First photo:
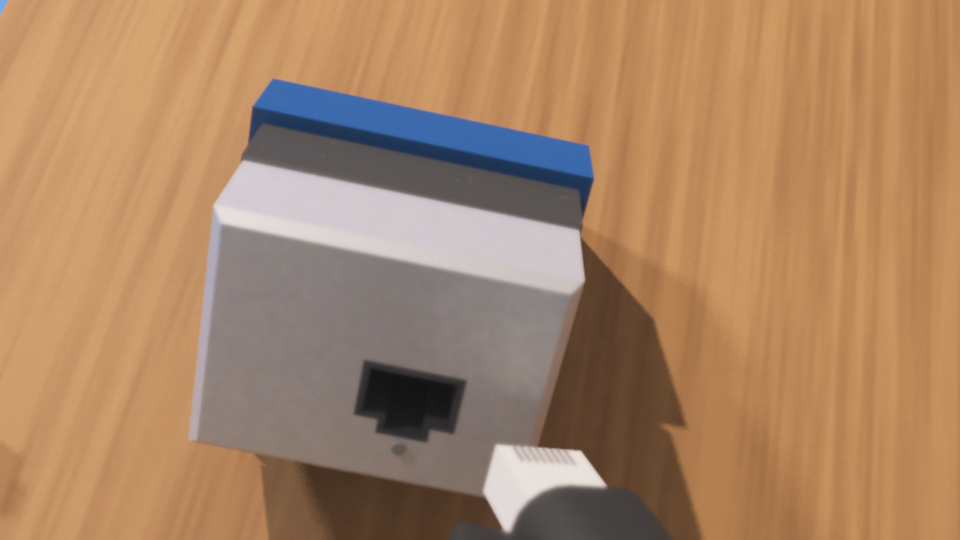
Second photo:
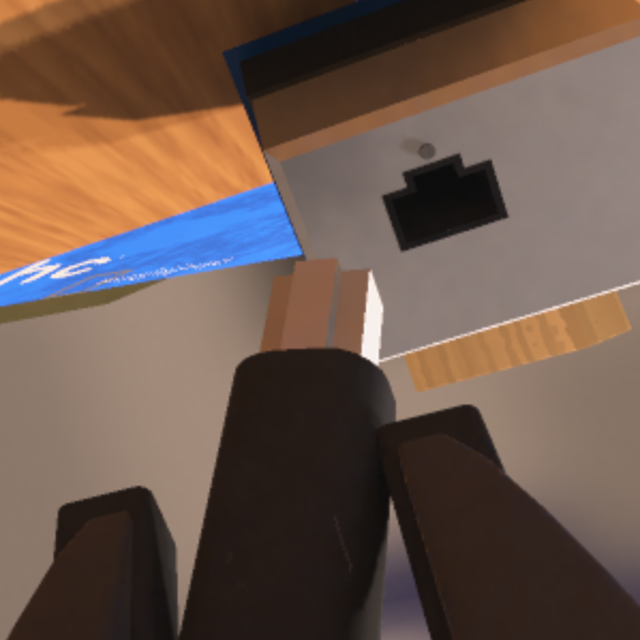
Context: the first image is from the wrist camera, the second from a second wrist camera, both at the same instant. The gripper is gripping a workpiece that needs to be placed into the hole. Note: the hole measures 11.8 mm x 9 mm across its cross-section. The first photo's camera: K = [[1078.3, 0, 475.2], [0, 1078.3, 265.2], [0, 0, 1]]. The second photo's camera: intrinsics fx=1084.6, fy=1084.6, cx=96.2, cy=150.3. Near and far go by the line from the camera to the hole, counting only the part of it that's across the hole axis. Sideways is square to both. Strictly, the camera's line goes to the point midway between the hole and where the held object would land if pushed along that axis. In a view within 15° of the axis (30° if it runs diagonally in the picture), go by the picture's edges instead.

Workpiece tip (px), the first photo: (531, 470)
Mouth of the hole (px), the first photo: (409, 397)
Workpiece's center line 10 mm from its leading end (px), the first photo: (559, 514)
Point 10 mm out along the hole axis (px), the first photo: (402, 441)
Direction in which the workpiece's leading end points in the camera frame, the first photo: [-0.28, -0.35, 0.89]
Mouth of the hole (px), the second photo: (445, 206)
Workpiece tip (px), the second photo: (328, 290)
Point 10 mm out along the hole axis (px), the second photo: (466, 247)
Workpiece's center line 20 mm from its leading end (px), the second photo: (309, 426)
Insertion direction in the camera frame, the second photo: [0.04, -0.44, 0.90]
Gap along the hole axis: 10.2 mm
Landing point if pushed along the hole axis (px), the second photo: (316, 246)
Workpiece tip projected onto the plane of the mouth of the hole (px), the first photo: (531, 423)
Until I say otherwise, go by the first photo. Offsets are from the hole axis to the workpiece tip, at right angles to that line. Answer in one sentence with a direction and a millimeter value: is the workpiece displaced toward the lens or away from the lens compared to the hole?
It is displaced 2.6 mm away from the lens.
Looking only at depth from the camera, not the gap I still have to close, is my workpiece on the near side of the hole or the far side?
It's on the far side.
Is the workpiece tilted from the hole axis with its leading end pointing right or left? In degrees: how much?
18° left
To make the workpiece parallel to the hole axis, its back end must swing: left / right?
Left
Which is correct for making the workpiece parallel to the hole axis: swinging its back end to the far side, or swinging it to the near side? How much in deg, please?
6° to the far side
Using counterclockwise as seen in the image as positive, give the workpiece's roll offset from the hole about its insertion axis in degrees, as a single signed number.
-3
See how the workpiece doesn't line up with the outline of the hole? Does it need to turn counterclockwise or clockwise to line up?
counterclockwise
